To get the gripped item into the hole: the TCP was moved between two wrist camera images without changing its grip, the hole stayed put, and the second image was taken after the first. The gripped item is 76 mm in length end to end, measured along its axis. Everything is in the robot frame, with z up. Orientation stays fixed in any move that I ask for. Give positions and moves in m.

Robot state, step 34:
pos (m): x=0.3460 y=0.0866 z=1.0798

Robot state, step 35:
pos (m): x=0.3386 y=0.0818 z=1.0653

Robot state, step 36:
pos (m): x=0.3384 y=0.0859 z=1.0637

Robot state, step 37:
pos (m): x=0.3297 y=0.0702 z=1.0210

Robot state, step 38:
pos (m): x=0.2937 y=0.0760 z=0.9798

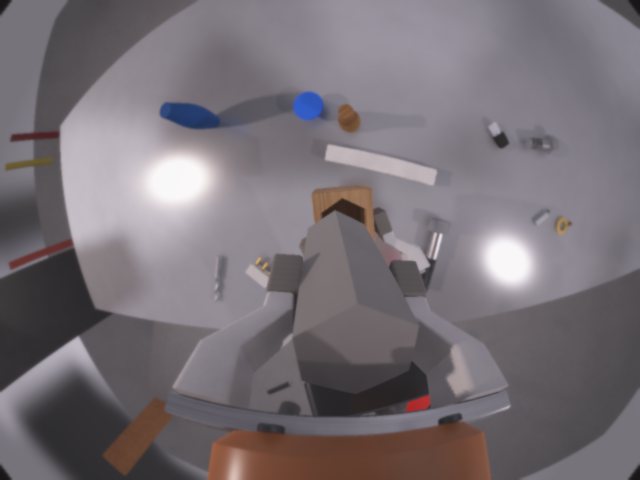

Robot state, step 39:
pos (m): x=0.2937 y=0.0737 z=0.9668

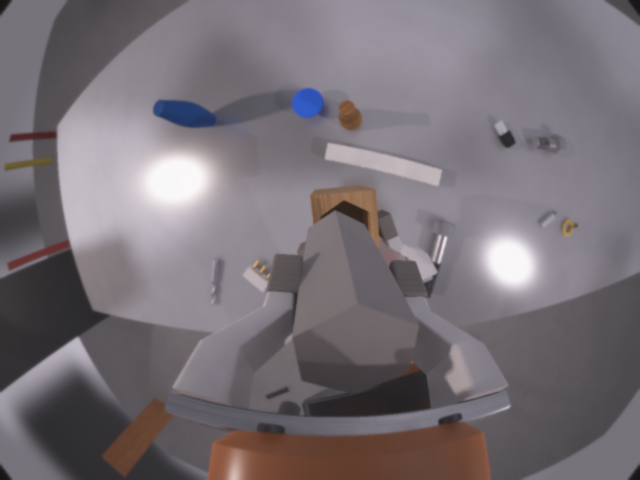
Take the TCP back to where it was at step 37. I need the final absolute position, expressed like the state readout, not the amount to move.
x=0.3297 y=0.0702 z=1.0210
